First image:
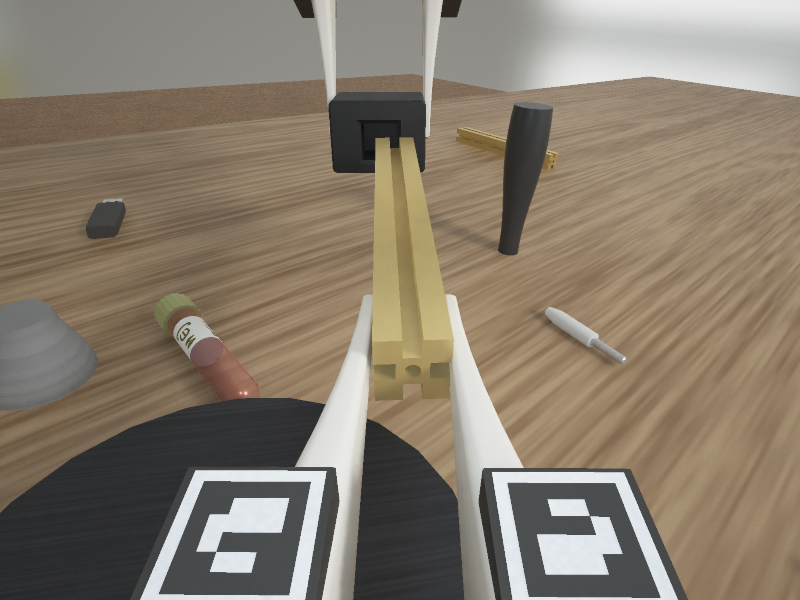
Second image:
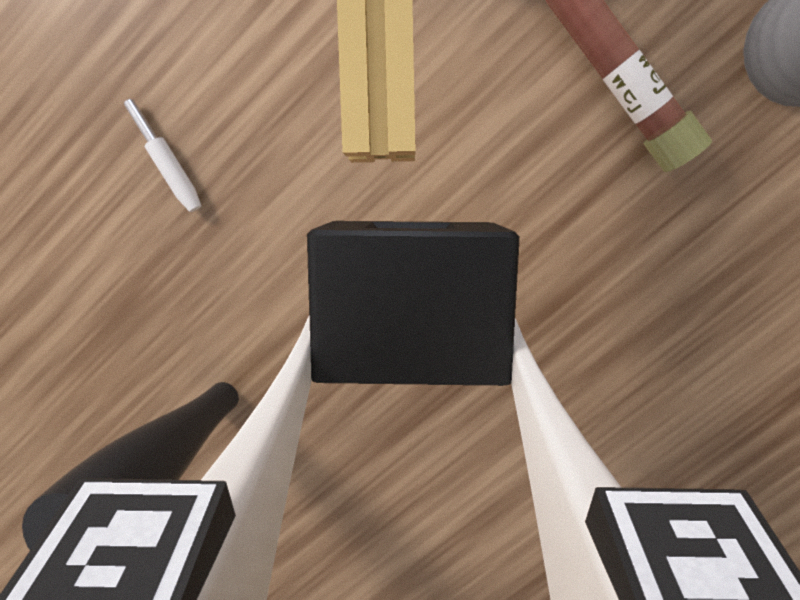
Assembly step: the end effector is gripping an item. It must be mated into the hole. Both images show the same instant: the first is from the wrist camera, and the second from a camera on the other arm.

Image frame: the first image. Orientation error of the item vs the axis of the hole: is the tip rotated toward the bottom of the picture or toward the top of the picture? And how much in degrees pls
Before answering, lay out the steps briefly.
Tip at (394, 156)
50 mm back along its center line: (398, 204)
If it were straight, that would be at (393, 192)
The difference has a component of 12.8 px toward the bottom of the picture
At about 3.01 px/mm, that's 12.8 / 3.01 = 4.3 mm
Its back end leans asin(4.3 / 50) = 5° that way, so its tip points toward the top of the picture
Answer: 5° up
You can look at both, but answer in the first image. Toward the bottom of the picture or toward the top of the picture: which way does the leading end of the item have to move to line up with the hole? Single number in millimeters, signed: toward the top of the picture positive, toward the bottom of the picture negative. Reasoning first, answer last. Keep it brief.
Tip at (394, 156), hole at (379, 142)
Gap along the axis ≈ 14.6 mm
Pushed straight in, it lands at (394, 148)
Its miss has a component of 5.6 px toward the bottom of the picture
Scale that way ≈ 2.36 px/mm
Offset = 5.6 / 2.36 = 2.4 mm
Answer: 2.4
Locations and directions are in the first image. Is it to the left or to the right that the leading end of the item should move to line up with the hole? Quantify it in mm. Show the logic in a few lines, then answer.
Tip at (394, 156), hole at (379, 142)
Gap along the axis ≈ 14.6 mm
Pushed straight in, it lands at (394, 148)
Its miss has a component of 15.7 px to the right
Scale that way ≈ 2.31 px/mm
Offset = 15.7 / 2.31 = 6.8 mm
Answer: 6.8 mm left
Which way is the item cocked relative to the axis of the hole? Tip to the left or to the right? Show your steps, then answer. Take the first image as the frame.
Tip at (394, 156)
50 mm back along its center line: (398, 204)
If it were straight, that would be at (393, 192)
The difference has a component of 5.1 px to the right
At about 3.1 px/mm, that's 5.1 / 3.1 = 1.6 mm
Its back end leans asin(1.6 / 50) = 2° that way, so its tip points to the left
Answer: left
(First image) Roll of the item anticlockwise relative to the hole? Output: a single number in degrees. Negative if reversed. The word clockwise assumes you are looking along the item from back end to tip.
0
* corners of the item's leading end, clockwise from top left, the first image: (375, 137), (413, 137), (412, 173), (376, 174)
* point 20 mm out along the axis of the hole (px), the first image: (377, 153)
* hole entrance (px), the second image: (411, 224)
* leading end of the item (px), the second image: (381, 157)
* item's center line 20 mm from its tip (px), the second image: (378, 62)
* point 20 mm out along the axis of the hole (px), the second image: (412, 130)
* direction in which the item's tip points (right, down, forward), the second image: [0.02, 0.99, 0.12]
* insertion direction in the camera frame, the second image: [-0.01, 0.98, 0.21]
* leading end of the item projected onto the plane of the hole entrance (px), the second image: (381, 223)
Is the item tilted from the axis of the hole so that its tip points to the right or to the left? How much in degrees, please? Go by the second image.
2° right
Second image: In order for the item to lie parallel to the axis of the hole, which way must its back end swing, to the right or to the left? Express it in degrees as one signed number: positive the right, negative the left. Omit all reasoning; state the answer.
2
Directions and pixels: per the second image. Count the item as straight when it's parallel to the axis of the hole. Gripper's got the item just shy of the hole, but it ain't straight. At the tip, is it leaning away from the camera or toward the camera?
Toward
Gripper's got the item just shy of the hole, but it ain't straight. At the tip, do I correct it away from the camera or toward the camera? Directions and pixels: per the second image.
Away
